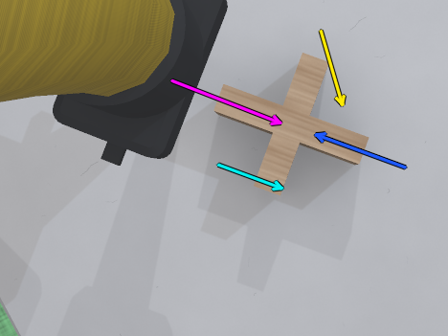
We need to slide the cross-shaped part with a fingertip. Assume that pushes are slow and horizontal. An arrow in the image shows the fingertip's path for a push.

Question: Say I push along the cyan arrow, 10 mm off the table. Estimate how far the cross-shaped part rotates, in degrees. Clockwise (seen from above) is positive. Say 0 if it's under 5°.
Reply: -29
